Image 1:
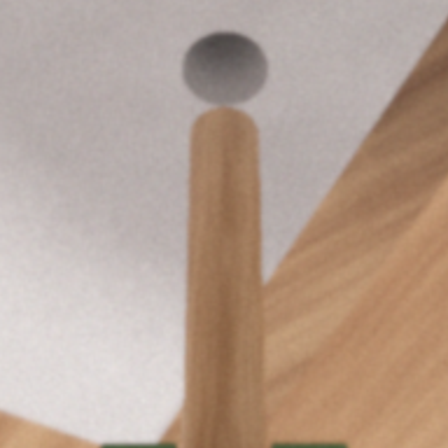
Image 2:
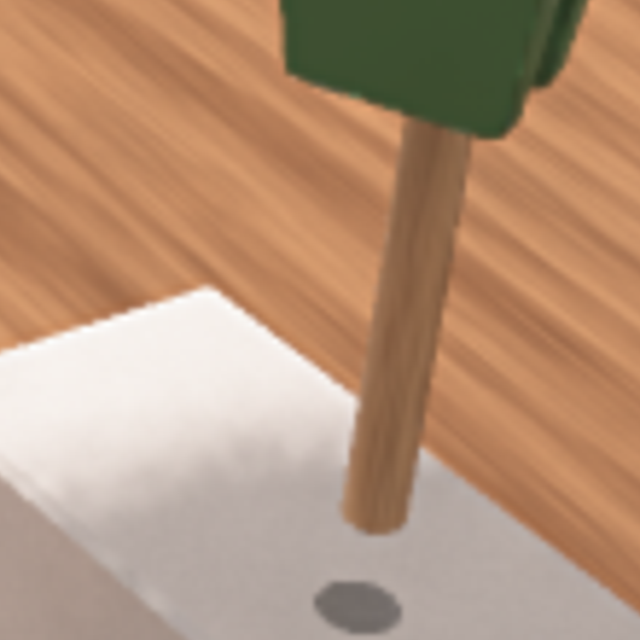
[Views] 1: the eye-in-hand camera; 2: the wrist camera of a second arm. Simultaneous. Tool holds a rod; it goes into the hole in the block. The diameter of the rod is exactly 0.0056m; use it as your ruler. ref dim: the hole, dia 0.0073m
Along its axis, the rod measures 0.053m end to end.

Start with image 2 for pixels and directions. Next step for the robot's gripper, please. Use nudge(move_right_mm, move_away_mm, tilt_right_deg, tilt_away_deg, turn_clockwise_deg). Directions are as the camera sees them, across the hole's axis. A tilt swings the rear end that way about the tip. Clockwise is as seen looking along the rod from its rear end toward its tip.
nudge(0.0, 0.0, 0, 0, 0)
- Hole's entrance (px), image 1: (225, 69)
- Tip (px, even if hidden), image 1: (224, 131)
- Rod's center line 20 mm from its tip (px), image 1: (224, 295)
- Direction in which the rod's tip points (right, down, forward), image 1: [0.00, -0.72, 0.69]
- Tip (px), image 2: (372, 520)
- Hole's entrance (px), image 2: (358, 607)
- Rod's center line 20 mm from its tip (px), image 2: (407, 313)
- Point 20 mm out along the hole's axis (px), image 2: (392, 405)
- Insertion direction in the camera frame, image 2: [-0.11, 0.90, 0.42]
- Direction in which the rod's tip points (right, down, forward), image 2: [-0.11, 0.90, 0.42]
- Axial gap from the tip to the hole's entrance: 8.8 mm
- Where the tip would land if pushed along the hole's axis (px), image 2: (358, 607)
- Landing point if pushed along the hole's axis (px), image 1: (224, 69)
